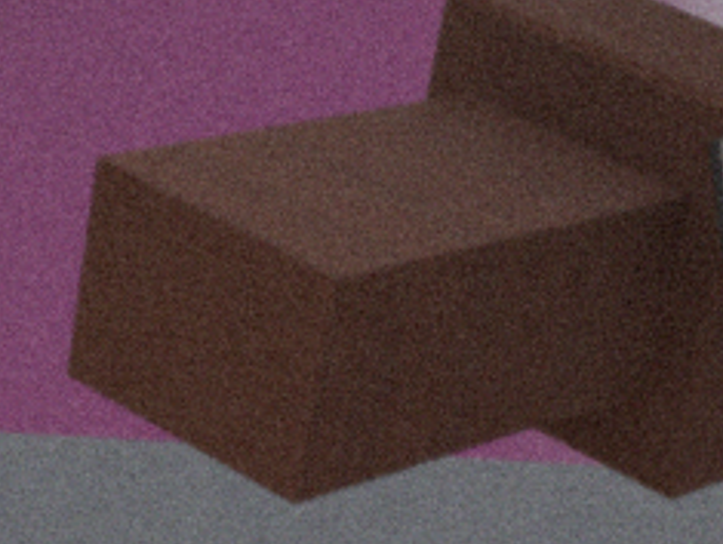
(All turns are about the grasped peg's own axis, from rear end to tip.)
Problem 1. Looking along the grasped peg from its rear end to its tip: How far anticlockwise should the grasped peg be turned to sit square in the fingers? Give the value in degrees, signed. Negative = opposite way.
-26.6
